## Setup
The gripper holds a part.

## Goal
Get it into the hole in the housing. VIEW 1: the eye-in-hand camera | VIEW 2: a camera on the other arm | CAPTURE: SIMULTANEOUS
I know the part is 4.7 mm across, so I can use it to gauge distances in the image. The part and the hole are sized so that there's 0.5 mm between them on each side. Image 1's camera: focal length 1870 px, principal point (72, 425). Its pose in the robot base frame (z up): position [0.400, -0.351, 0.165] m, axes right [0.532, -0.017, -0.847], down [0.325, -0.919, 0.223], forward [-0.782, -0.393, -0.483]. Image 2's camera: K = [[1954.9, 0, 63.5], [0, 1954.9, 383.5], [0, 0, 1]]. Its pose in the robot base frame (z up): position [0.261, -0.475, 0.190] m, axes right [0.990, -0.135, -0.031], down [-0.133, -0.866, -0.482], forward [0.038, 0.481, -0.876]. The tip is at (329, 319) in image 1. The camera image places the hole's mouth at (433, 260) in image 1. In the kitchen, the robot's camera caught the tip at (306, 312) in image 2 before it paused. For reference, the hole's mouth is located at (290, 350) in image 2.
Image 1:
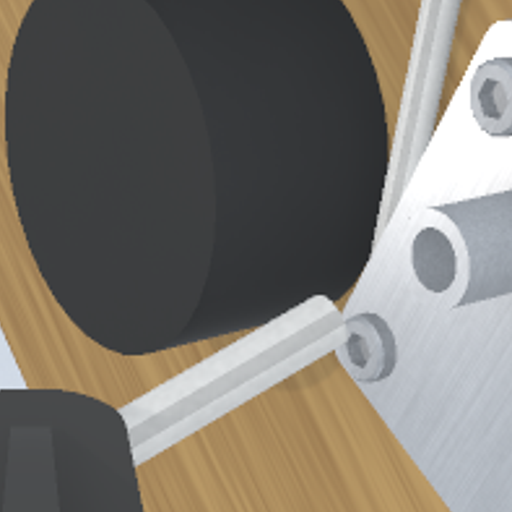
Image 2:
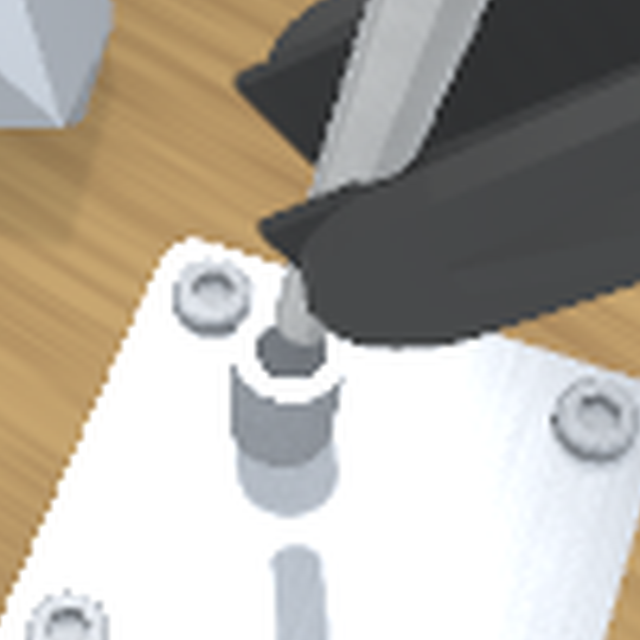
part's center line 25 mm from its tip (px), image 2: (343, 215)
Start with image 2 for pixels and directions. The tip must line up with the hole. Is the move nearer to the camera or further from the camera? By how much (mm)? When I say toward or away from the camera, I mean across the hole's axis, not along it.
further, 3.2 mm
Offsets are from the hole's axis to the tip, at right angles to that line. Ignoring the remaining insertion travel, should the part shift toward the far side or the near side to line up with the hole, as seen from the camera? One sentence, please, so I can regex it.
It should shift toward the far side.
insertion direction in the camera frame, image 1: [0.85, -0.22, 0.48]
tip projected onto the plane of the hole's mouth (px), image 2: (295, 386)
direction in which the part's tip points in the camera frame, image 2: [0.03, 0.19, 0.98]
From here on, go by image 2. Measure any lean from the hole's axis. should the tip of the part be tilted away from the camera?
no
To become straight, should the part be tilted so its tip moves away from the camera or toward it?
It should be tilted so its tip moves toward the camera.
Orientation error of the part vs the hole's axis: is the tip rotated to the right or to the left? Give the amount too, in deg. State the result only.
left, 2.9°
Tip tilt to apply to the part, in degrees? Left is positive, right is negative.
-2.9°
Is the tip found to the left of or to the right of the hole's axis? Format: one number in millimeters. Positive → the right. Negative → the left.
0.7
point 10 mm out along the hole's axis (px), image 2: (300, 282)
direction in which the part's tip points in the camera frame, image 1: [0.83, -0.47, 0.31]
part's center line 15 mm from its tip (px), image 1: (186, 403)
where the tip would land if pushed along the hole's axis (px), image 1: (429, 294)
